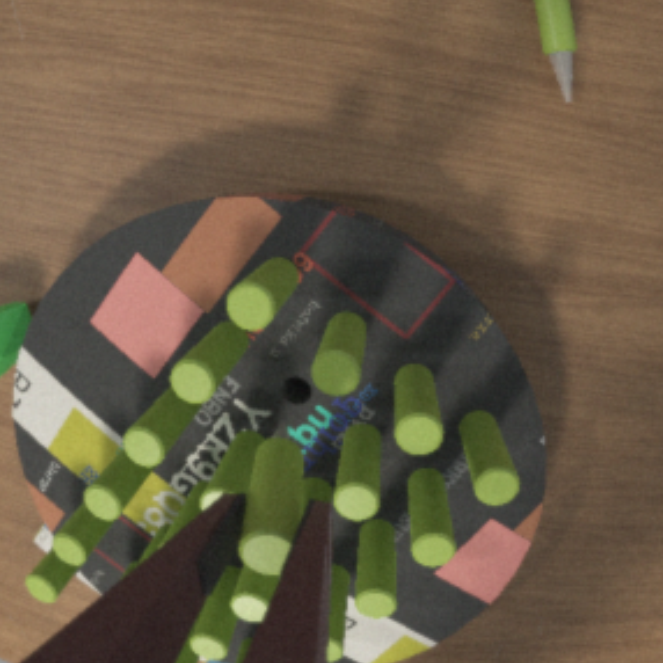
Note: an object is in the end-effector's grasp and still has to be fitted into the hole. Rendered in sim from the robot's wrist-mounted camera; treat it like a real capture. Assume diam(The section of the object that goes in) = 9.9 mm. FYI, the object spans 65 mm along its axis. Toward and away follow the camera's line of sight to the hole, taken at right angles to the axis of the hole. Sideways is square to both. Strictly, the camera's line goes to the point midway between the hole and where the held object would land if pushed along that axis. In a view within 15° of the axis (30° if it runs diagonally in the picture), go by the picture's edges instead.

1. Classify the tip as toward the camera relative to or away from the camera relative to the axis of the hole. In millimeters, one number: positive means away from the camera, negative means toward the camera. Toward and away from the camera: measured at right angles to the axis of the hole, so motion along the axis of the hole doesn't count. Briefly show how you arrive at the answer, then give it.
Tip at (283, 425), hole at (296, 390)
Gap along the axis ≈ 28.7 mm
Pushed straight in, it lands at (296, 392)
Its miss has a component of 1.9 px away from the camera
Scale that way ≈ 2.52 px/mm
Offset = 1.9 / 2.52 = 0.8 mm
Final answer: 0.8
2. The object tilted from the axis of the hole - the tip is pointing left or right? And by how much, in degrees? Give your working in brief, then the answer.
Tip at (283, 425)
50 mm back along its center line: (273, 516)
If it were straight, that would be at (250, 507)
The difference has a component of 24.2 px right
At about 4.18 px/mm, that's 24.2 / 4.18 = 5.8 mm
Its tail end leans asin(5.8 / 50) = 7° that way, so its tip points left
Final answer: 7 degrees left
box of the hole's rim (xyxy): [281, 376, 311, 404]
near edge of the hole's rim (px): (302, 377)
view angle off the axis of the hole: 23 degrees
